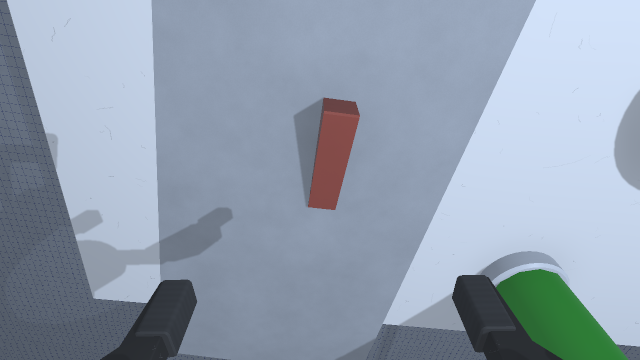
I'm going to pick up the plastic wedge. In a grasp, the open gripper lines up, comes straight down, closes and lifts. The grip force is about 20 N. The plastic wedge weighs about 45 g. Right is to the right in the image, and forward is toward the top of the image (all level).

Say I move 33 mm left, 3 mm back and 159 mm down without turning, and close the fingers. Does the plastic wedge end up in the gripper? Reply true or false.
false

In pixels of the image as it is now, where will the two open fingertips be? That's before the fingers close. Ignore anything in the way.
[218, 132] and [338, 130]
